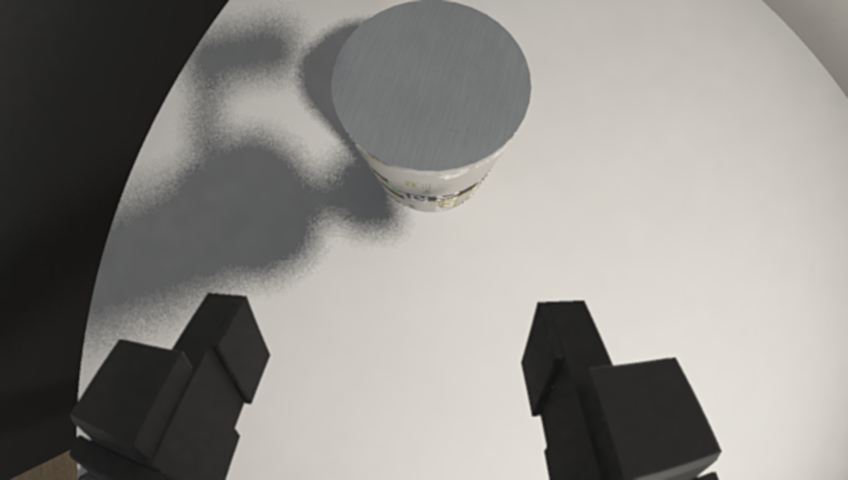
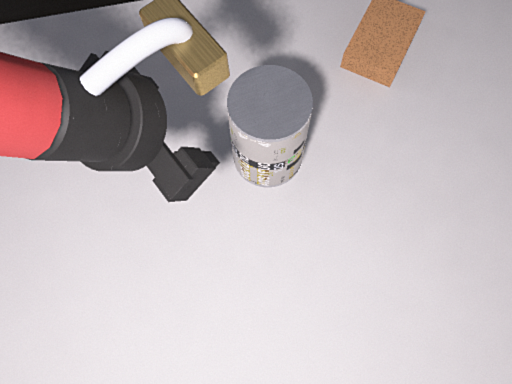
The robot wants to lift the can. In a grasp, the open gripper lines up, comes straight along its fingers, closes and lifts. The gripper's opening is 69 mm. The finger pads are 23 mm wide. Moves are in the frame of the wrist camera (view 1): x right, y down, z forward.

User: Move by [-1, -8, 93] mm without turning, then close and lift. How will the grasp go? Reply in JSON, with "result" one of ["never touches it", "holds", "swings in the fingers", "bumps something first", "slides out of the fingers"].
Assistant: {"result": "never touches it"}
